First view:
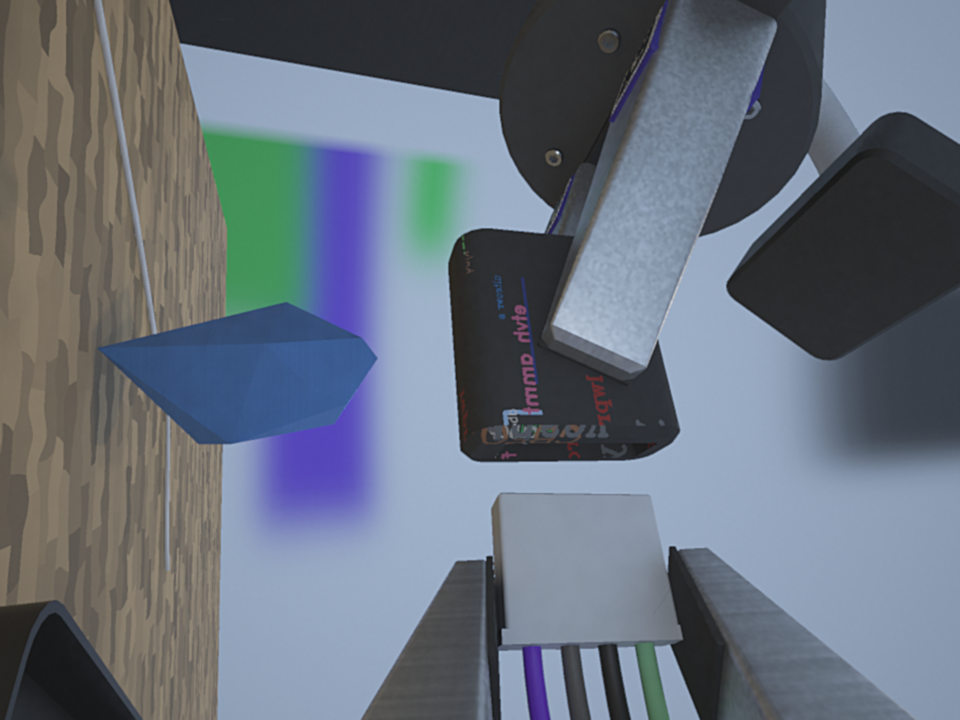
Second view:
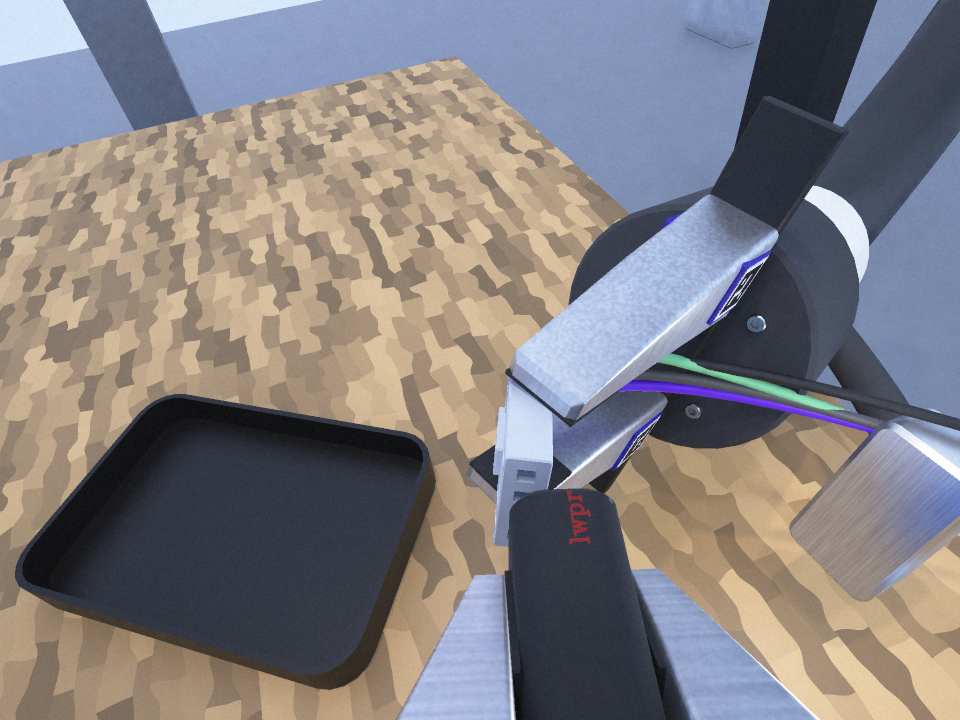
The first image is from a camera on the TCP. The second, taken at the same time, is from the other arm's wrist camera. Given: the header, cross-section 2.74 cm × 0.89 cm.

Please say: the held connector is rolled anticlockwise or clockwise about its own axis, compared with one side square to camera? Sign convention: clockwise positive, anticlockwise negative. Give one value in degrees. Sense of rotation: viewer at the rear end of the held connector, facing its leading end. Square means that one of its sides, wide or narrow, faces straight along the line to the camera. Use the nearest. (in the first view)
19
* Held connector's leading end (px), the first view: (570, 501)
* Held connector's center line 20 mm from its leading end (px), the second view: (523, 430)
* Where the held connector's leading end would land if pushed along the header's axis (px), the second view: (524, 544)
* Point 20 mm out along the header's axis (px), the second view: (542, 452)
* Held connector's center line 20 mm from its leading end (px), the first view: (586, 626)
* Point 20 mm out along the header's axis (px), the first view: (595, 574)
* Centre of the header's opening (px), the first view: (575, 450)
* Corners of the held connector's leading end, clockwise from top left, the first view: (498, 491), (652, 493), (633, 509), (490, 508)
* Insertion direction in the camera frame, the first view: [-0.08, -0.90, 0.43]
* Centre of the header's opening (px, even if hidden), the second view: (554, 542)
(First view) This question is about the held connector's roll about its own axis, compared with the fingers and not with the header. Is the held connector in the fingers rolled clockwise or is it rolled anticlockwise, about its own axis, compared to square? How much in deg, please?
Clockwise, 11 deg
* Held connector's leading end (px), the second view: (520, 507)
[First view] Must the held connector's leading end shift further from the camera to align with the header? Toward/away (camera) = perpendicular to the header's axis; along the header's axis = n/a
No
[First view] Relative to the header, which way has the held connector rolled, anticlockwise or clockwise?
Anticlockwise
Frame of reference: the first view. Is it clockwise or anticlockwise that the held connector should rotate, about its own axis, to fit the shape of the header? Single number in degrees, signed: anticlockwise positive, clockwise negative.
-5
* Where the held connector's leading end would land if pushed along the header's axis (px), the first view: (563, 459)
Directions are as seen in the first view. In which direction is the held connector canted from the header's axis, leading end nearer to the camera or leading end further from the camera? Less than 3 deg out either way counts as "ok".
Further
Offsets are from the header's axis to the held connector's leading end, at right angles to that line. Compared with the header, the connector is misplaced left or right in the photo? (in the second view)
Left
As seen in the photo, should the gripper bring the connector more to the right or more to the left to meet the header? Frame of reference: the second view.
It should bring it more to the right.
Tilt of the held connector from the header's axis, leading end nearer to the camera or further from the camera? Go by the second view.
Nearer
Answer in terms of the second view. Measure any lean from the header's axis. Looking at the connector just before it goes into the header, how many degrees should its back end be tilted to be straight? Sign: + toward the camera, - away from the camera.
+5°
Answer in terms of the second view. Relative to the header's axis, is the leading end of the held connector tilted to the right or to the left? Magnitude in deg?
Left, 6 deg
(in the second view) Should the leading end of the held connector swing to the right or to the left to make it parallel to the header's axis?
Right
